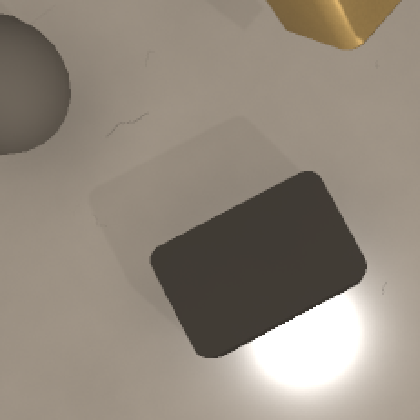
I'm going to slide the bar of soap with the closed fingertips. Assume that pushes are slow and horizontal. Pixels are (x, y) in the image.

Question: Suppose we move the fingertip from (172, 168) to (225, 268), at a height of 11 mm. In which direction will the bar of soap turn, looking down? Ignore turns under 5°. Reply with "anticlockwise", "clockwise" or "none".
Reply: anticlockwise
